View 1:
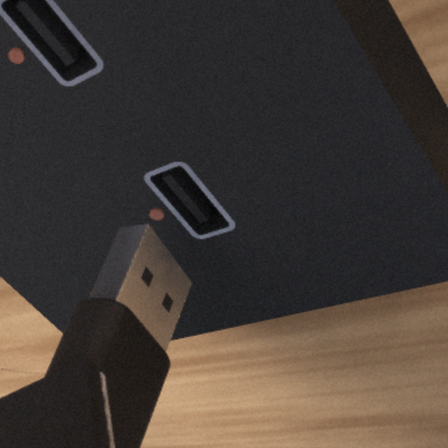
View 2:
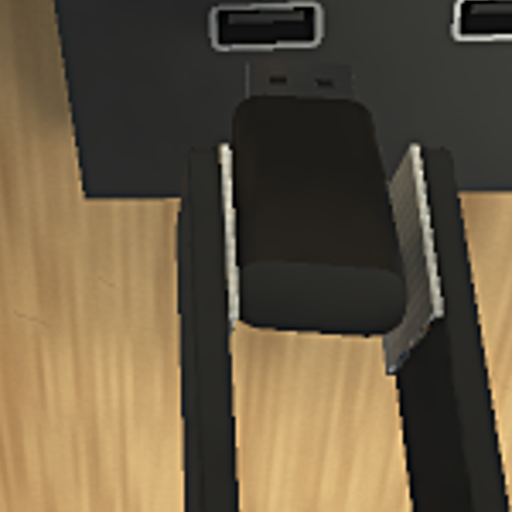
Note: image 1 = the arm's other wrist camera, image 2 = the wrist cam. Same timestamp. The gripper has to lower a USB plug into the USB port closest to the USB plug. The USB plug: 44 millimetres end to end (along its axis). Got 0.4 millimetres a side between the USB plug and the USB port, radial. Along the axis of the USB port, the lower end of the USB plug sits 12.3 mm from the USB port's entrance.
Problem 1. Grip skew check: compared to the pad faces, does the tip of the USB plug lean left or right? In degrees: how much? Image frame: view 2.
Right, 6 deg
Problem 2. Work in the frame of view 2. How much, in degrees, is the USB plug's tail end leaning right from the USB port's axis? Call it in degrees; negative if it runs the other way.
1
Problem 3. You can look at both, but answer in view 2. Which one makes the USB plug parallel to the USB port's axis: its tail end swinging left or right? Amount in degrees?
Left, 1 deg
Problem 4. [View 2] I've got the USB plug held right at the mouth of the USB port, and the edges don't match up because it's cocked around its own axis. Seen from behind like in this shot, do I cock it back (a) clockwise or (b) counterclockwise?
b
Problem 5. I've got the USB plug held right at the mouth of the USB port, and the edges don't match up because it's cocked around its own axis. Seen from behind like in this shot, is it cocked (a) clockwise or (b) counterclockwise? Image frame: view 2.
a
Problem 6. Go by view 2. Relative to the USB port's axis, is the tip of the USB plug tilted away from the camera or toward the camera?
Away
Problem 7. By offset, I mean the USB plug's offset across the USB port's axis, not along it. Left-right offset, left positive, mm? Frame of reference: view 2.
-3.6 mm
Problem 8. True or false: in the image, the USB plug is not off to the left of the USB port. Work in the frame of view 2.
True
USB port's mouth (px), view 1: [190, 201]
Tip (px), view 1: [156, 254]
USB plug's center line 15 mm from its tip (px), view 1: [116, 353]
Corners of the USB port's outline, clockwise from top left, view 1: [147, 177], [181, 164], [231, 225], [198, 235]
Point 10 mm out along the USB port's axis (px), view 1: [176, 258]
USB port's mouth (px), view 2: [265, 26]
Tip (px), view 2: [297, 77]
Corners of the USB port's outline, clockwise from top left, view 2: [215, 10], [316, 6], [315, 41], [217, 45]
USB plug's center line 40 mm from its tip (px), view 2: [315, 272]
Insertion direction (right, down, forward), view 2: [0.10, -0.62, 0.78]
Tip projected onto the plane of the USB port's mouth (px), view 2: [294, 25]
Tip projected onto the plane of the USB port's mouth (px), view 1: [175, 184]
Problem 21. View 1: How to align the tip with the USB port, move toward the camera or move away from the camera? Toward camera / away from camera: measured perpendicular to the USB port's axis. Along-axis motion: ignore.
Away
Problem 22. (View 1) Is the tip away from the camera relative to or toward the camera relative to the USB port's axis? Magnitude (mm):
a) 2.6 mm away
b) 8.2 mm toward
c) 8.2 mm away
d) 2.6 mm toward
d
